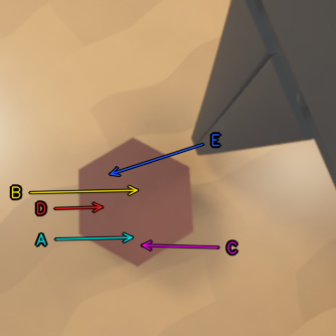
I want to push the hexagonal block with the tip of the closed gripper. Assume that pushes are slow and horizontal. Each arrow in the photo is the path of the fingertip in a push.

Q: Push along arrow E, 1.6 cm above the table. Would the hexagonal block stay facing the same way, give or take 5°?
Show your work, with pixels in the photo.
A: The push goes from (202, 144) to (110, 174).
In the photo, it goes mostly left.
The center of mass is at (132, 204).
The push's line passes above the center of mass.
Pushing left, above the center of mass, turns it counterclockwise.
Answer: No
